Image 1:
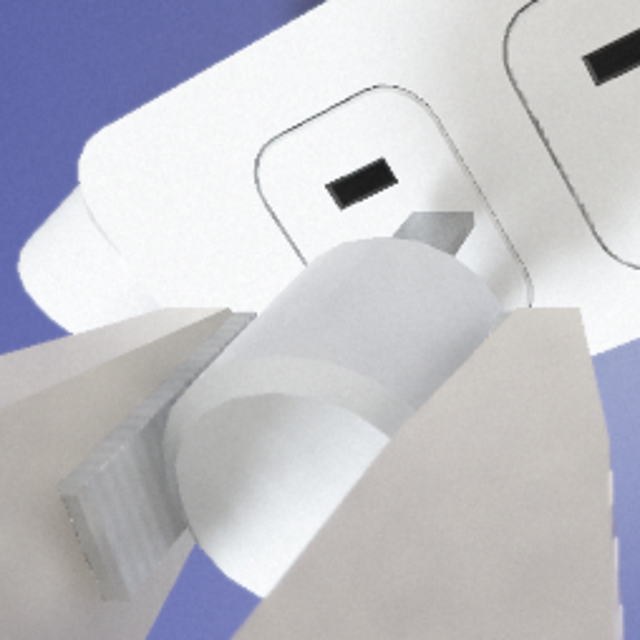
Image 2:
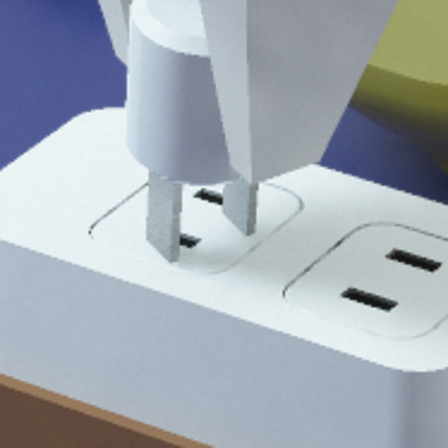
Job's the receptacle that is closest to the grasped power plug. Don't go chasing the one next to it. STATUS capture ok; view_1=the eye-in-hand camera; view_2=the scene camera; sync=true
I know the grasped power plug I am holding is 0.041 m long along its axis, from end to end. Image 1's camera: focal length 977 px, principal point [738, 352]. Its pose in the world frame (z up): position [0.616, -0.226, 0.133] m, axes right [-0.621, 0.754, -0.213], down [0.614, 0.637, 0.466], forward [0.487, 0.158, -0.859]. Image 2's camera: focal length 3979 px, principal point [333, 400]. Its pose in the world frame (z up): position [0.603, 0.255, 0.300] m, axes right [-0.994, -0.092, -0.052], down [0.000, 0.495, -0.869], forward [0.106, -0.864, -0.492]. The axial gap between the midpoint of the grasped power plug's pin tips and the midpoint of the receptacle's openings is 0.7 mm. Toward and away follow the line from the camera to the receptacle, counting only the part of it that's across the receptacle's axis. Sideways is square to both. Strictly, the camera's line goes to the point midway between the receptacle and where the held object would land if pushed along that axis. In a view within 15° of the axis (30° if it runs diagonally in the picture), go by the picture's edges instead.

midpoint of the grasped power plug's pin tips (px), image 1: [453, 273]
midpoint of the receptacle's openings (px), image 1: [394, 237]
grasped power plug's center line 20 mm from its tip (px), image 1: [395, 365]
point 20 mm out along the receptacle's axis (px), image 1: [295, 312]
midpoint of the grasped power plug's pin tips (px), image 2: [200, 238]
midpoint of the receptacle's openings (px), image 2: [197, 217]
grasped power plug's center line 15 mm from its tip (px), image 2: [205, 152]
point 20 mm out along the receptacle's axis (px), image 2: [199, 93]
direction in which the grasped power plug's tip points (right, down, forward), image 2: [-0.07, 0.77, 0.64]
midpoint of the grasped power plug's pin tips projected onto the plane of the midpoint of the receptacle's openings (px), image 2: [200, 243]
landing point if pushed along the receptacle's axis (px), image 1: [455, 271]
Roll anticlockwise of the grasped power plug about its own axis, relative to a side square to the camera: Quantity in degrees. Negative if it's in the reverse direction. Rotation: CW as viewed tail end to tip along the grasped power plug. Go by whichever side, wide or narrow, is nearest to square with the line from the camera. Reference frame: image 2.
34.7
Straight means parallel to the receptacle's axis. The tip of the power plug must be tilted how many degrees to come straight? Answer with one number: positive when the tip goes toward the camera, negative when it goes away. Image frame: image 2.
+7.4°
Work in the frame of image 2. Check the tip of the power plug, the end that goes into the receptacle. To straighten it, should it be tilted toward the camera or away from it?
Toward the camera
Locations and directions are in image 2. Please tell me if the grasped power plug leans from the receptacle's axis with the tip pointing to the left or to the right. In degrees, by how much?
1.9° left
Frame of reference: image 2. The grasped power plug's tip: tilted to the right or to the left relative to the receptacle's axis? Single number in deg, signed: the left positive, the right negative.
1.9
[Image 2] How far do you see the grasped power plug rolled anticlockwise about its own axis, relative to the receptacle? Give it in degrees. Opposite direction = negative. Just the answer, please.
-25.6
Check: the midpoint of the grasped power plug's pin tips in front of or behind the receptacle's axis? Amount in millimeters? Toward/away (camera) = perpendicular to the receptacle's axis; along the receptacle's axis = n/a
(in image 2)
7 mm in front
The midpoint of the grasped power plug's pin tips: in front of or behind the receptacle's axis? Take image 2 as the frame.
in front
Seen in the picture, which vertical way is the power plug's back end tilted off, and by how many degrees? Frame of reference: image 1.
Down, 6.5°
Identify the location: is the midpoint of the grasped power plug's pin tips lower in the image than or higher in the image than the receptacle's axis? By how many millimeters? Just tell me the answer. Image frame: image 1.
7 mm lower
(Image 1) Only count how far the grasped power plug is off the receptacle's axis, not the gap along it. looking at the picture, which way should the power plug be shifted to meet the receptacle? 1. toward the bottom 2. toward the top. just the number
2
